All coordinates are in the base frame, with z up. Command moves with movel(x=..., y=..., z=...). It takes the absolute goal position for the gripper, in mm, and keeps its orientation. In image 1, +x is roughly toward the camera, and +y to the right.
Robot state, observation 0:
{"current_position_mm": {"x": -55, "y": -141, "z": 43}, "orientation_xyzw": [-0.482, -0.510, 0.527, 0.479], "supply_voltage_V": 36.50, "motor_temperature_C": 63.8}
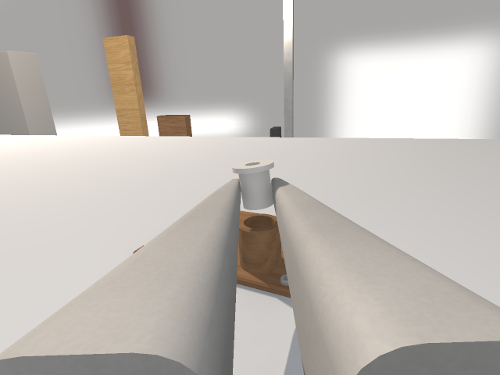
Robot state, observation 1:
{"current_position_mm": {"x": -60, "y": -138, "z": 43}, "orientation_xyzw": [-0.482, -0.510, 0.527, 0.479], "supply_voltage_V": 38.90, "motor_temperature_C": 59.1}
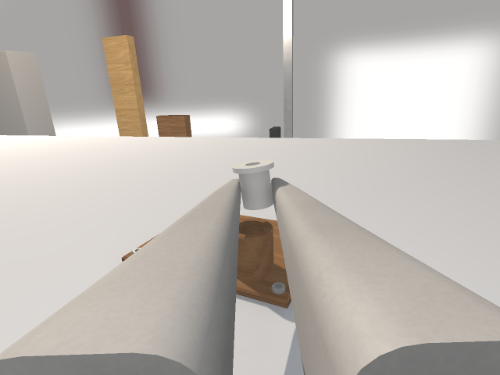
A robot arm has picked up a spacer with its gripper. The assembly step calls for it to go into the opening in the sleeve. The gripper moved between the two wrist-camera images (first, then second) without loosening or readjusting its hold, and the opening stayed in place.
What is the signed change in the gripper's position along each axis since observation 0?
{"x": -5, "y": 3, "z": 0}

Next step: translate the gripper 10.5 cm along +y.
movel(x=-60, y=-33, z=43)
